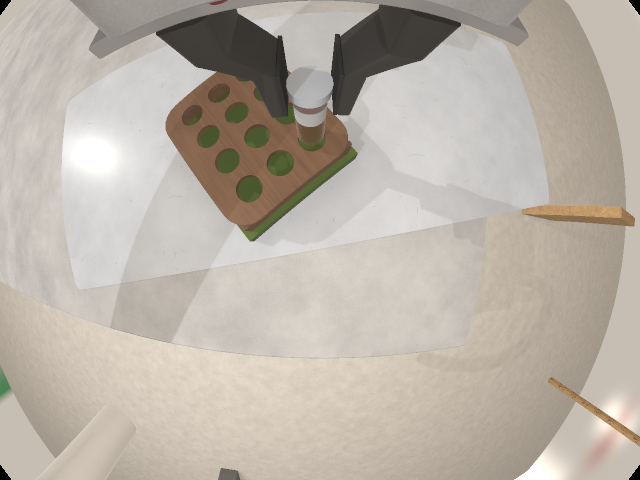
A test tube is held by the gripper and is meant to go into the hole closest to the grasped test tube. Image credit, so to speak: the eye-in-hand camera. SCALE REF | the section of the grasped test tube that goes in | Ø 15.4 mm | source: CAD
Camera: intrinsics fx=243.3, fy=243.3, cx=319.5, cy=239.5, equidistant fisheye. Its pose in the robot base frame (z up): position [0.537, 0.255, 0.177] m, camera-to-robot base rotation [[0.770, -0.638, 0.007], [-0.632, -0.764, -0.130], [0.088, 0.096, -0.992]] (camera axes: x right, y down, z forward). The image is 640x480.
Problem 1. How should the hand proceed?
It's lined up and straight, so slide it straight in.

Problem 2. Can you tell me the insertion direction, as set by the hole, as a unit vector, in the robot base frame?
[0.00, -0.10, -0.99]

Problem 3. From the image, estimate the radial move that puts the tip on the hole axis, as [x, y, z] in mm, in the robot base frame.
[0.1, -0.4, 0.0]

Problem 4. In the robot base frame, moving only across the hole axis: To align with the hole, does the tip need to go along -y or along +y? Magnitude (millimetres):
0.4 mm -y
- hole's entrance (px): (311, 138)
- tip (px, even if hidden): (310, 133)
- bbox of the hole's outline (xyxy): [297, 126, 325, 151]
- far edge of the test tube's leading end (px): (310, 123)
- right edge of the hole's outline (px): (325, 138)
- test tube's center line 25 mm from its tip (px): (310, 113)
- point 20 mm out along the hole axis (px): (311, 124)
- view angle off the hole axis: 22.9°
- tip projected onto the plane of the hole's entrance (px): (311, 138)
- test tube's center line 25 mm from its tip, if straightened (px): (310, 113)
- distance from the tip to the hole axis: 0.4 mm
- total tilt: 0.2°
